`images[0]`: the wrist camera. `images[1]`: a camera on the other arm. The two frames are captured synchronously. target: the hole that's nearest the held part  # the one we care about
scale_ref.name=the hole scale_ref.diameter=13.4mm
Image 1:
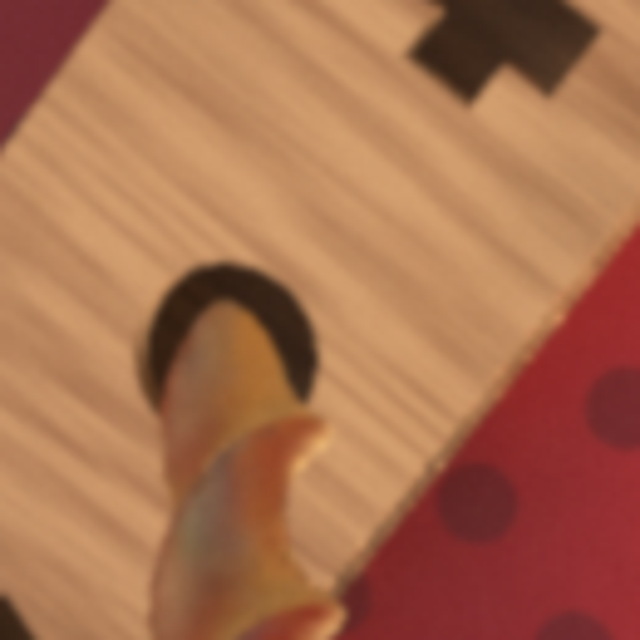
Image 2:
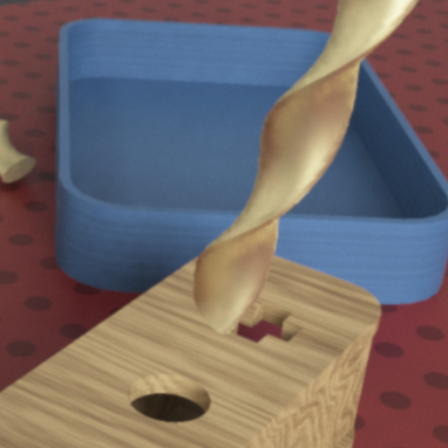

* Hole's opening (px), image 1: (225, 357)
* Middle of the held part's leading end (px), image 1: (245, 375)
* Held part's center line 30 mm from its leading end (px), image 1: (245, 560)
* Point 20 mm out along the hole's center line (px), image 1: (154, 396)
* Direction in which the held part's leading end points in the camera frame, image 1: [0.00, -0.43, 0.90]
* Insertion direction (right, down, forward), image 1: [0.22, -0.21, 0.95]
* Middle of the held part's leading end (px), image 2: (211, 309)
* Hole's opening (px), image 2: (169, 397)
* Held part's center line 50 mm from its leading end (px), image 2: (350, 38)
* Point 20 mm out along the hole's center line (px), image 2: (181, 289)
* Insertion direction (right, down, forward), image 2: [-0.06, 0.87, 0.49]
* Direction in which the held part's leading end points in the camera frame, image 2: [-0.28, 0.71, 0.65]
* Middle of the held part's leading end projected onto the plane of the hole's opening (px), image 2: (200, 395)
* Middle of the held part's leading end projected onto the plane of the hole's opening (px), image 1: (297, 344)

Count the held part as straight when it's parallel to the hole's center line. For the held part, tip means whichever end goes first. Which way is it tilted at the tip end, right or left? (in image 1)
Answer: left

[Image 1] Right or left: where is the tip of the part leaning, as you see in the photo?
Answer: left

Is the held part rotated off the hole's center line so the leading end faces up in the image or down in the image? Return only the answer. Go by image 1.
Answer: Up

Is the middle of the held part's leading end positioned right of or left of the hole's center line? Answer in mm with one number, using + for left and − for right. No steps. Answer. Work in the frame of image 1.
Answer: -5.1

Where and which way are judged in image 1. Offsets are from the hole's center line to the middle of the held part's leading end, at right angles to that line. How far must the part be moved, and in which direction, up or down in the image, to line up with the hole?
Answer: 1.0 mm down

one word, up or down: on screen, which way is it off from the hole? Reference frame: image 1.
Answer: up
